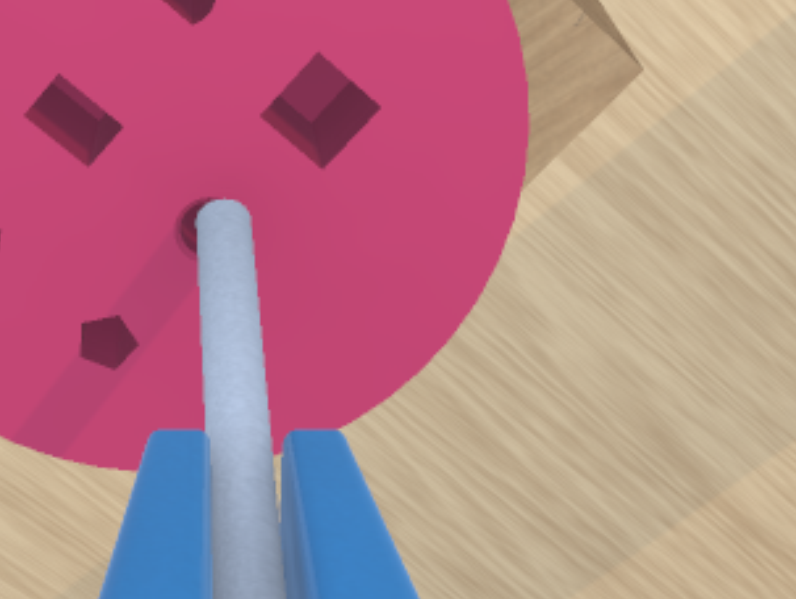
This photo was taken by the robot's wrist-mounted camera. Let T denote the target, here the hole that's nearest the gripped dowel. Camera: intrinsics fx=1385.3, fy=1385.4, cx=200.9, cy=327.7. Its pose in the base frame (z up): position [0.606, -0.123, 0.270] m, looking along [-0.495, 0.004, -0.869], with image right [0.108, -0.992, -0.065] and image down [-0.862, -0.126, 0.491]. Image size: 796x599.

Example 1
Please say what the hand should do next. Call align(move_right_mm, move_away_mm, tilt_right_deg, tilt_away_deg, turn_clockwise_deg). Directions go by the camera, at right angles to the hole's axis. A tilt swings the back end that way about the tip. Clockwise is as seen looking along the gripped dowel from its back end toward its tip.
align(-1.4, 1.9, -1, -17, 0)
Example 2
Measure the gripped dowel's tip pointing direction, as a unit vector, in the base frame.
[0.20, 0.12, -0.97]
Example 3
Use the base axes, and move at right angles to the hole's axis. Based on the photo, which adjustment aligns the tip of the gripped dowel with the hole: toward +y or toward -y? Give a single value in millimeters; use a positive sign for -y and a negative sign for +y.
-1.1
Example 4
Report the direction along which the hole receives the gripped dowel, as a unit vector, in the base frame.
[-0.08, 0.06, -1.00]
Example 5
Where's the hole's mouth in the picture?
(209, 231)
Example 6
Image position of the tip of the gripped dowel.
(223, 221)
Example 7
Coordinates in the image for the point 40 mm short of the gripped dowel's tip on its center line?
(245, 537)
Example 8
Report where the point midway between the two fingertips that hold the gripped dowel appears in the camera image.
(245, 485)
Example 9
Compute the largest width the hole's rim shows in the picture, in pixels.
59 px
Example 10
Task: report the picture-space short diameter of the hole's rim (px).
55 px
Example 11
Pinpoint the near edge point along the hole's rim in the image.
(208, 203)
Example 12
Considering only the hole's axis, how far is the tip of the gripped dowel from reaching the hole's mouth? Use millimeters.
2.1 mm
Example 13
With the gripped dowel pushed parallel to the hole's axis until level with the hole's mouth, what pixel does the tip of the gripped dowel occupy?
(223, 213)
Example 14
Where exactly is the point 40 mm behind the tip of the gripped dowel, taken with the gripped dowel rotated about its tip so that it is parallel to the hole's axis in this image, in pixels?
(231, 416)
